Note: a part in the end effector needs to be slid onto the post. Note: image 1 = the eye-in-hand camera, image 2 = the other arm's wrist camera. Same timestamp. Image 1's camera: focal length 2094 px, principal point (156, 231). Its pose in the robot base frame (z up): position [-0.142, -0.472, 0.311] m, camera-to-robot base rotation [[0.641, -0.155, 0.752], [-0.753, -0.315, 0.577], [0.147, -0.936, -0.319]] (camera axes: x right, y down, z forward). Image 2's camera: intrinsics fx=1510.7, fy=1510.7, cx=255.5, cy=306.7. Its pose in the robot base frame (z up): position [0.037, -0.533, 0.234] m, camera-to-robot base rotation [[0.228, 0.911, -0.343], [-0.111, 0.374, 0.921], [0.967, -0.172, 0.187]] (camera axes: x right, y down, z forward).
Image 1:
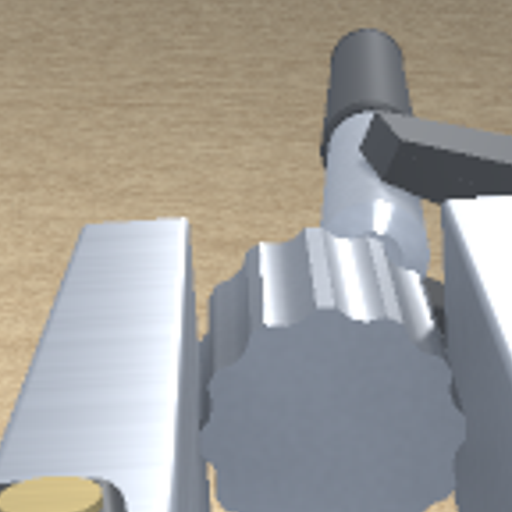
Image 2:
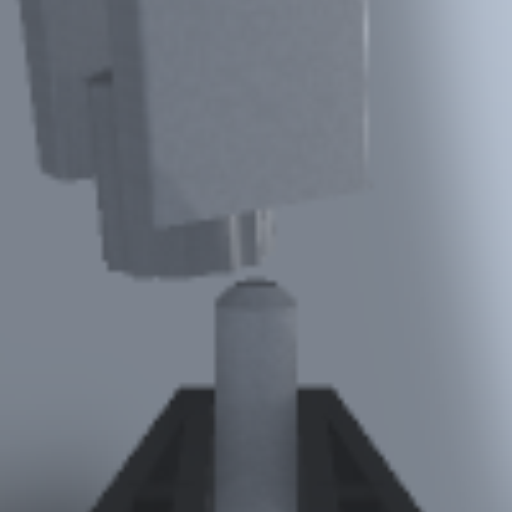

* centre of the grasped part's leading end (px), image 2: (190, 255)
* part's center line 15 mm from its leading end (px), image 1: (330, 416)
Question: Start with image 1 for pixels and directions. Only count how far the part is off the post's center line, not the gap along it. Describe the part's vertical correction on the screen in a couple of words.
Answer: Move it up
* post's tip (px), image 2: (256, 283)
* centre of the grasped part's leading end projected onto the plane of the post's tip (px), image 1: (319, 333)
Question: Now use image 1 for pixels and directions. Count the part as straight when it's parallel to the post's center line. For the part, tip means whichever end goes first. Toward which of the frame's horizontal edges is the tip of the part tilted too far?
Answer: Toward the top edge
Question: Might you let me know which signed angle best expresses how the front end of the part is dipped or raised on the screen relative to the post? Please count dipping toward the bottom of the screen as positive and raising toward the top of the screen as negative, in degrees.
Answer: -6°
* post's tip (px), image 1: (373, 261)
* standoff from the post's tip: 2.6 mm
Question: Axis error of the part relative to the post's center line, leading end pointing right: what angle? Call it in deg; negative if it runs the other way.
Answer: -4
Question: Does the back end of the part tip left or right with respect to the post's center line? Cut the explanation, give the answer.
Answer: right
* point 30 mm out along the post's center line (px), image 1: (377, 358)
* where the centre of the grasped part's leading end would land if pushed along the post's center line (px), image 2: (190, 280)
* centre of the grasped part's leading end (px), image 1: (319, 341)
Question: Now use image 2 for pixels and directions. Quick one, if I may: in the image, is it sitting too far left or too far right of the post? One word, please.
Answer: left
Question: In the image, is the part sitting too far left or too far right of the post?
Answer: Left
